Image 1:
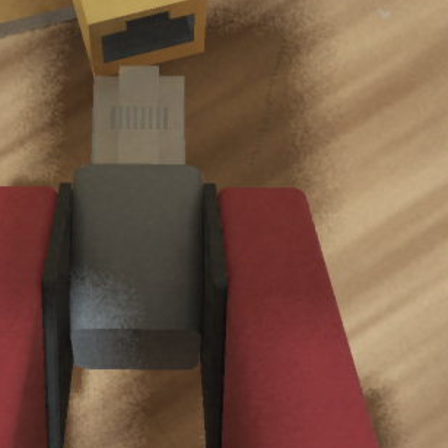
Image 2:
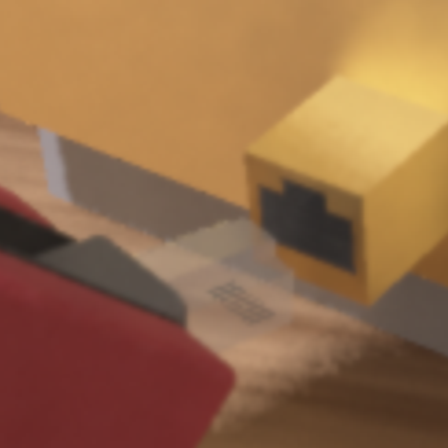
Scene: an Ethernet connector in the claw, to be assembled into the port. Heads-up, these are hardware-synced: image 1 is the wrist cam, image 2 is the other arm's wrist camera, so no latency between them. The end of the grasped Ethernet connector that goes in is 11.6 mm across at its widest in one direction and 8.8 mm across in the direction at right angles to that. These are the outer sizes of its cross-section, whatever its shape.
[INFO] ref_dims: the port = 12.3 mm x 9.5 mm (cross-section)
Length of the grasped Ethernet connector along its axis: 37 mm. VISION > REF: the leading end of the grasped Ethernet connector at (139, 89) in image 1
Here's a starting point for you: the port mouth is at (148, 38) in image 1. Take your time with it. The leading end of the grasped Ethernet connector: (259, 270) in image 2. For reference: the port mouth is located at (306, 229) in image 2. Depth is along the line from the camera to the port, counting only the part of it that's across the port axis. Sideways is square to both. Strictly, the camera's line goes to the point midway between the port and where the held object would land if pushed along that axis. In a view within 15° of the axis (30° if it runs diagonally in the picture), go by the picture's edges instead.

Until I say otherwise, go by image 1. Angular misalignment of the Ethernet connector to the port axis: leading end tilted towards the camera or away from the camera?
Away
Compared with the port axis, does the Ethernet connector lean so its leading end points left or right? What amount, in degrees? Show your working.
Leading end at (139, 89)
30 mm back along its center line: (136, 298)
If it were straight, that would be at (201, 301)
The difference has a component of 59.6 px left
At about 8.2 px/mm, that's 59.6 / 8.2 = 7.3 mm
Its back end leans asin(7.3 / 30) = 14° that way, so its leading end points right
=> 14° right
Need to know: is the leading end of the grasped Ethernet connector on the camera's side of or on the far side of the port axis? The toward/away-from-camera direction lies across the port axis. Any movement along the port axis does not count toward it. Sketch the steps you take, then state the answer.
Image 1: leading end at (139, 89), port at (148, 38)
Image 2: leading end at (259, 270), port at (306, 229)
Let g be the gap along the axis, d the offset away from image 1's camera, and s the offset to the right in image 1
s ≈ -3.0 mm
In image 1 it looks 5.9 mm out along the axis: 0.88 g + 0.47 d = 5.9
In image 2 it looks 0.0 mm across the axis (down is positive): 0.72 d + 0.69 s = 0.0
Solving: g = 5.2 mm, d = 2.9 mm
=> Far side
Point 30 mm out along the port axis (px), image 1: (211, 249)
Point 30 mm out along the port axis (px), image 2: (125, 387)
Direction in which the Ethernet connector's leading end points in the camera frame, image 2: [0.71, -0.34, 0.61]
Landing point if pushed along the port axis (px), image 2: (288, 245)
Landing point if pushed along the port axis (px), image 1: (129, 55)
